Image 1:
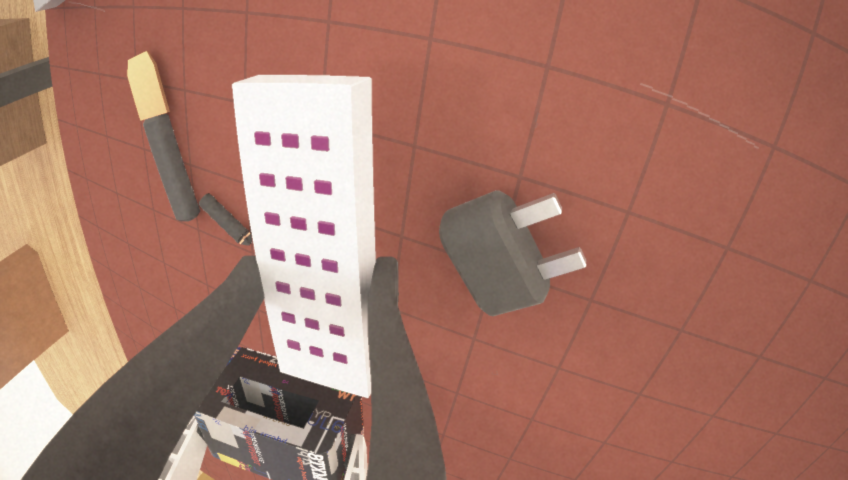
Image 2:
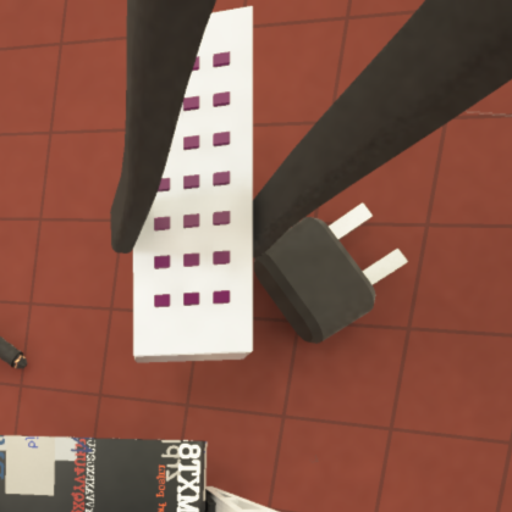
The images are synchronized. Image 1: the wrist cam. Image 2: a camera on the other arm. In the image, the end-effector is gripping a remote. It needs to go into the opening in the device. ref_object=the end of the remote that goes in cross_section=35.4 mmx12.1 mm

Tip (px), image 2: (190, 357)
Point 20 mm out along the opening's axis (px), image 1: (261, 368)
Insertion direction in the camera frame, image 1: [-0.05, 0.87, 0.49]
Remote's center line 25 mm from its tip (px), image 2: (190, 280)
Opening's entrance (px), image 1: (269, 401)
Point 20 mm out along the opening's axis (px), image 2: (96, 377)
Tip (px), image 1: (329, 374)
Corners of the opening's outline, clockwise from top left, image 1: (239, 376), (319, 400), (303, 428), (221, 401)
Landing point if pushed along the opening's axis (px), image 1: (335, 419)

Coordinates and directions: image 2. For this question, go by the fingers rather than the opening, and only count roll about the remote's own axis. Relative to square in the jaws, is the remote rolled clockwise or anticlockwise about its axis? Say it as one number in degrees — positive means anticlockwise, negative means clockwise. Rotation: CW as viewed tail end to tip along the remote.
-17.4
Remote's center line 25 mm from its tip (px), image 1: (322, 322)
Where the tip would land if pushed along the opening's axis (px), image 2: (187, 440)
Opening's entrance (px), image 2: (94, 437)

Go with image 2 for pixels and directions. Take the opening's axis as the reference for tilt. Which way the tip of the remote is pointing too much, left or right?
It points too much to the right.

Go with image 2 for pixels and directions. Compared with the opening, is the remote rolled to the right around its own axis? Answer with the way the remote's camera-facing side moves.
No
